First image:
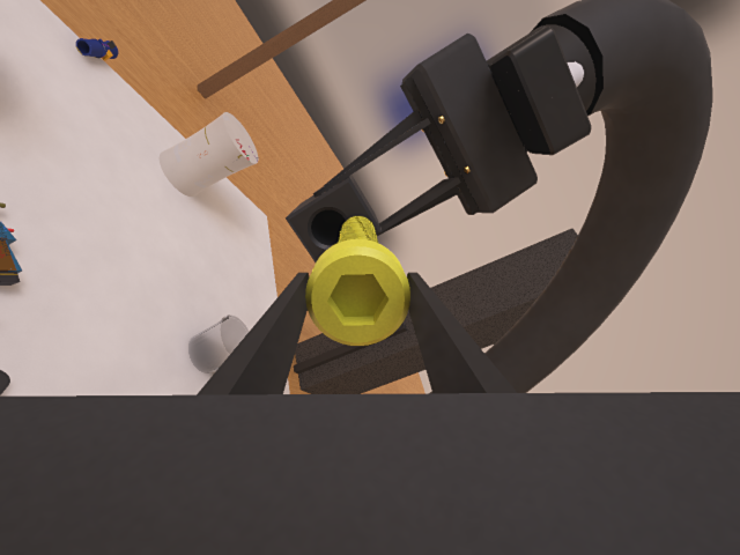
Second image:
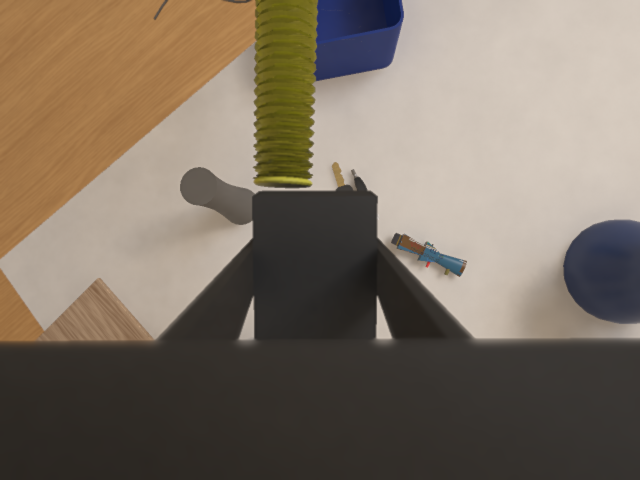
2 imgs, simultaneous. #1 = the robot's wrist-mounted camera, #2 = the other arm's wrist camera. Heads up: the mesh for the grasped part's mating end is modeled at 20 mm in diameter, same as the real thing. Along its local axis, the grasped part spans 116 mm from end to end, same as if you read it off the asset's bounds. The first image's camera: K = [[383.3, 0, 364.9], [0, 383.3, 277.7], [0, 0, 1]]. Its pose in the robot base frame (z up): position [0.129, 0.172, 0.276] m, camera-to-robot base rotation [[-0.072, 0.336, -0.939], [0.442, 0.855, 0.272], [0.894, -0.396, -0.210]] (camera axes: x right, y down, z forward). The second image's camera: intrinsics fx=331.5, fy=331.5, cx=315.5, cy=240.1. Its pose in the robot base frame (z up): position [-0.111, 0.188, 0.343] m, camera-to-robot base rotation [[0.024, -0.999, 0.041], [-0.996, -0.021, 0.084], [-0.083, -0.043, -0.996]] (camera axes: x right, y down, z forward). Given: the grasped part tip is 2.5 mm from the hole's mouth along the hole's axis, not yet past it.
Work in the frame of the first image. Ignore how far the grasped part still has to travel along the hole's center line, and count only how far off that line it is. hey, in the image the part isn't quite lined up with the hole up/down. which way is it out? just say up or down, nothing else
down
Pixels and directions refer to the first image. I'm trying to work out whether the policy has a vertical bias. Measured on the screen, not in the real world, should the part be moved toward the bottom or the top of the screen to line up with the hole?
Top
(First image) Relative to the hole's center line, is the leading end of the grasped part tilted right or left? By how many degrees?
right, 0.9 deg
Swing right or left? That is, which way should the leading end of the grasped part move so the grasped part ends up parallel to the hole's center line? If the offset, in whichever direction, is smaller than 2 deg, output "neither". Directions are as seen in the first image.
neither
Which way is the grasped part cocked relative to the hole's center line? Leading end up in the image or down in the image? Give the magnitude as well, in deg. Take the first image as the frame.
down, 1.5 deg
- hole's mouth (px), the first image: (329, 228)
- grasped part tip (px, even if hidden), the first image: (358, 232)
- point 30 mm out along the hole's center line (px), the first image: (325, 239)
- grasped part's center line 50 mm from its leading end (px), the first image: (358, 251)
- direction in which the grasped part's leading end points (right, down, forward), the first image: [-0.02, -0.28, 0.96]
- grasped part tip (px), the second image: (283, 185)
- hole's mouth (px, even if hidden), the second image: (315, 195)
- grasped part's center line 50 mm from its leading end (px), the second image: (286, 27)
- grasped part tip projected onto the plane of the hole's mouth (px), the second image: (283, 193)
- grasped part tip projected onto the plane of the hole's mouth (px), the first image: (358, 231)
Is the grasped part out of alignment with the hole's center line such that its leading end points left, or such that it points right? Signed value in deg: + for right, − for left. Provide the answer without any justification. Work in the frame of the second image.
-1.7
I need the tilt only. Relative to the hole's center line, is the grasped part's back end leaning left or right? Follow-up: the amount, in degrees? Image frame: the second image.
right, 1.7 deg
